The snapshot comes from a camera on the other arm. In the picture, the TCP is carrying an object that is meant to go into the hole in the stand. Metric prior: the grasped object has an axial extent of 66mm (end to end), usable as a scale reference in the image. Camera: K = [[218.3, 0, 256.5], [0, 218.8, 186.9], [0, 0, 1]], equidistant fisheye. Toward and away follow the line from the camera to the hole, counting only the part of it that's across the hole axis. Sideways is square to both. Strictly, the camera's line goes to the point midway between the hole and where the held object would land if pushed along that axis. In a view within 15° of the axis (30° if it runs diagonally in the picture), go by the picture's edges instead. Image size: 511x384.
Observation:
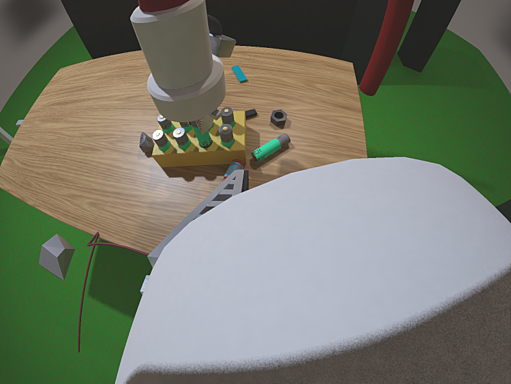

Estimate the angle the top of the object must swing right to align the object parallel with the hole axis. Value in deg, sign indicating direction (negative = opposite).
1
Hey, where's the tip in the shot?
(205, 141)
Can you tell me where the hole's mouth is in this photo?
(205, 142)
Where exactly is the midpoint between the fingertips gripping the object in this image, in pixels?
(199, 125)
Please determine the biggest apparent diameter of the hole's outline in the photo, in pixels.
13 px
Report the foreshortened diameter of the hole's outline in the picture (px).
10 px
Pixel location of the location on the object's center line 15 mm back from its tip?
(203, 135)
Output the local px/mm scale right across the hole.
0.7
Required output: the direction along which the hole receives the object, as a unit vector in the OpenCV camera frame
[0.01, 0.38, 0.92]
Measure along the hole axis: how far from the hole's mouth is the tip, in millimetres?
1.9 mm
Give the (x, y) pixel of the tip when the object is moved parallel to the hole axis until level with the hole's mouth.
(205, 142)
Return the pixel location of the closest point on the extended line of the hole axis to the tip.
(205, 141)
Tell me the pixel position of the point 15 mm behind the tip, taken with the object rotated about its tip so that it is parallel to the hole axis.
(203, 135)
